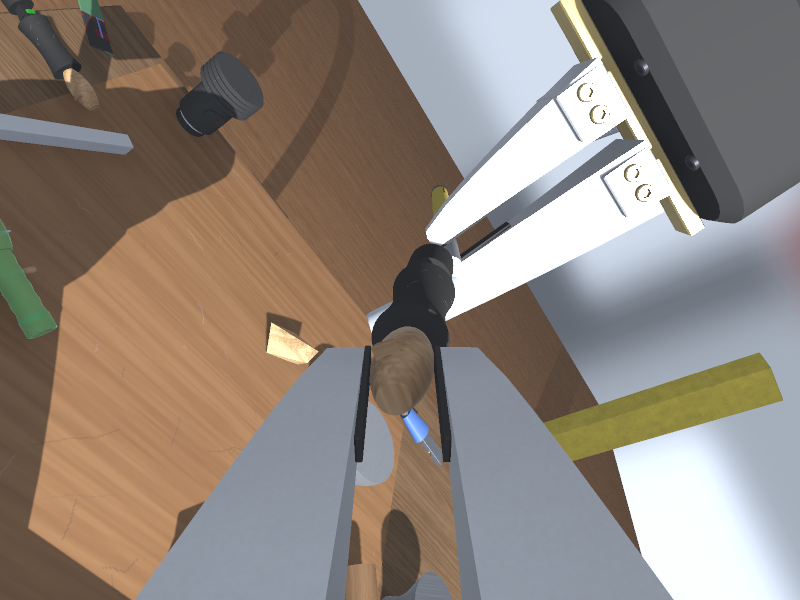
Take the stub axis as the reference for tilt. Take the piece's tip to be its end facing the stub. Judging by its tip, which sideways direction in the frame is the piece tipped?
Right

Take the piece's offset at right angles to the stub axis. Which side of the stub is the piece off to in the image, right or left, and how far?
Left, 7 mm

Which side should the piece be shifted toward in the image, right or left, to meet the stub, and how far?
Right, 7 mm

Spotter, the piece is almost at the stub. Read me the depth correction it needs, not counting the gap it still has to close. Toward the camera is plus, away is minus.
-2 mm
